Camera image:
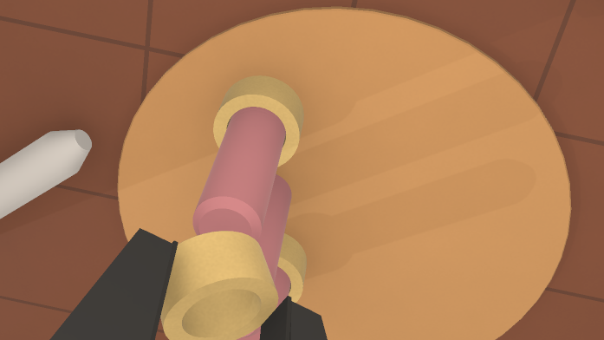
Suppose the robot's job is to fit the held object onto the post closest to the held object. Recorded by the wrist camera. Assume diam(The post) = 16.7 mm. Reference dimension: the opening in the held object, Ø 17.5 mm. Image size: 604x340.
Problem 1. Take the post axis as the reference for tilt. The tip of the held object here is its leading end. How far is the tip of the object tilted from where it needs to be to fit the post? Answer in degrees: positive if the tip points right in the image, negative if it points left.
-28°

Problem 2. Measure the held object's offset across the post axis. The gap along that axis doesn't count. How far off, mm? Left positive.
1.3 mm

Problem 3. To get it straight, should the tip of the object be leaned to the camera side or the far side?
Lean it 8° to the far side.

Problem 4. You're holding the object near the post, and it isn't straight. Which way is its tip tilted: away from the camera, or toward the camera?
toward

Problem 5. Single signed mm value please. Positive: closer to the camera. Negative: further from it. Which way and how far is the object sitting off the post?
-2.2

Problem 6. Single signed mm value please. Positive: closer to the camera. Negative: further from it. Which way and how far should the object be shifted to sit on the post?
2.2

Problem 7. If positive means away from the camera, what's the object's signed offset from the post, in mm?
+2.2 mm
